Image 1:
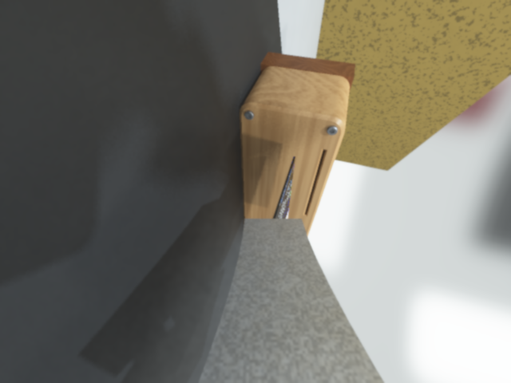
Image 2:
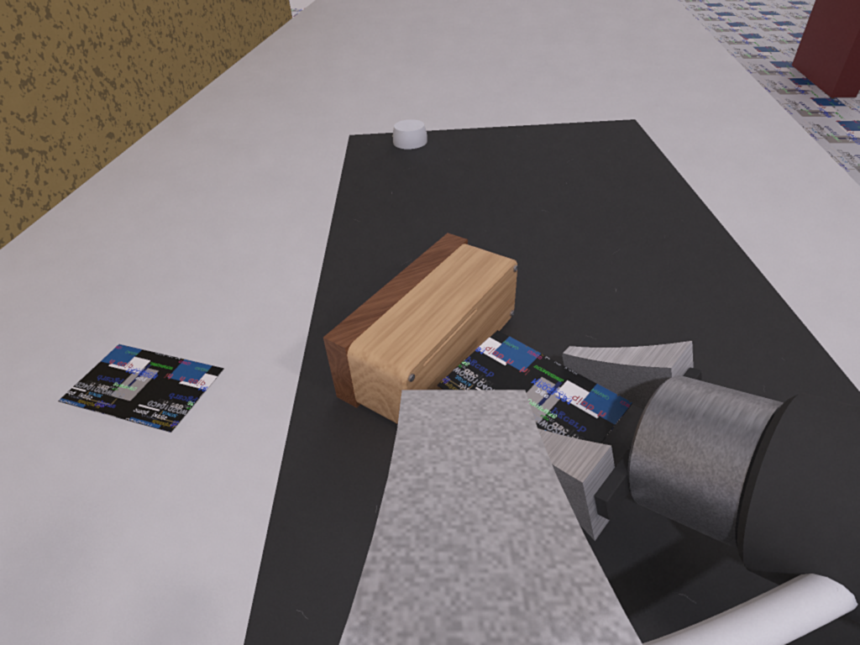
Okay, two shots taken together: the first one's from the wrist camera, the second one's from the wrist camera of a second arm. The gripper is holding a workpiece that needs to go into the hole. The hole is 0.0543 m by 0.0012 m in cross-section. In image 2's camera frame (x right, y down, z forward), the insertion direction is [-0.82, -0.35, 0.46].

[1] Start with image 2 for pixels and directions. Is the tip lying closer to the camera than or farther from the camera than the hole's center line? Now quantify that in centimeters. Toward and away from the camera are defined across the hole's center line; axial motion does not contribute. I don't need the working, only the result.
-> 0.9 cm farther
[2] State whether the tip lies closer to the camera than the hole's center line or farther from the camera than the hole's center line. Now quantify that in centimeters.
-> 0.9 cm farther
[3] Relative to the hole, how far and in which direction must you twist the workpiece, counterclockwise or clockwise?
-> Twist it 3° clockwise.
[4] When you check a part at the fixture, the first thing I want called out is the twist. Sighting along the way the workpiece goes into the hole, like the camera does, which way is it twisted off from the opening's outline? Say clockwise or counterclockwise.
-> counterclockwise
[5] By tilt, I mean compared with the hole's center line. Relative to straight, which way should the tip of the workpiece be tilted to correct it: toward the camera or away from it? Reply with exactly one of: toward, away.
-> toward
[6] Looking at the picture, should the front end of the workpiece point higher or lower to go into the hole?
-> lower
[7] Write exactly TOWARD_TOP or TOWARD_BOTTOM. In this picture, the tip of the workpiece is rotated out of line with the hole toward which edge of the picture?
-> TOWARD_TOP
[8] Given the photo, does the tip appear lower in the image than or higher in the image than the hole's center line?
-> Lower
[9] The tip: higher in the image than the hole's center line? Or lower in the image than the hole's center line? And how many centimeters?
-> 0.7 cm lower
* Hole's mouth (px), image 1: (313, 187)
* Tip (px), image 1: (289, 198)
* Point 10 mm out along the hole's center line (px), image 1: (310, 201)
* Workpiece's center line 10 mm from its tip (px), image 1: (285, 211)
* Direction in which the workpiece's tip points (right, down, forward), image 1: [0.29, -0.64, 0.71]
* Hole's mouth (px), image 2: (451, 335)
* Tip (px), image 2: (468, 356)
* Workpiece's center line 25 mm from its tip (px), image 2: (504, 377)
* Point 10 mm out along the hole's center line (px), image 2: (466, 341)
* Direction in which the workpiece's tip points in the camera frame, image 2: [-0.73, -0.43, 0.53]
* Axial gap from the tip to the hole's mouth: 1.1 cm
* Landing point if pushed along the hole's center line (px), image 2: (452, 349)
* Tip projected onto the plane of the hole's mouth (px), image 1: (293, 183)
